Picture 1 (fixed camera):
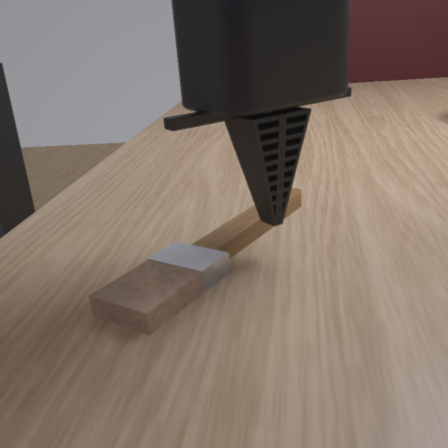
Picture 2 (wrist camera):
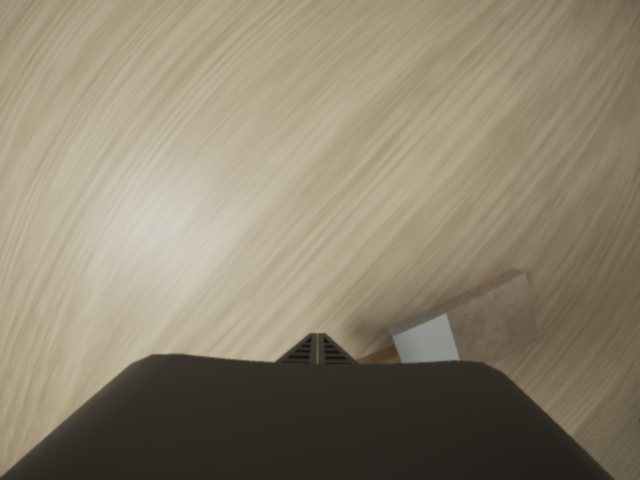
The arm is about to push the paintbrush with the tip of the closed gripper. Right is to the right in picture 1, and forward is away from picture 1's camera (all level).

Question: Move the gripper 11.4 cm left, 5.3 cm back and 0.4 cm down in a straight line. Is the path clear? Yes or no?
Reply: Yes
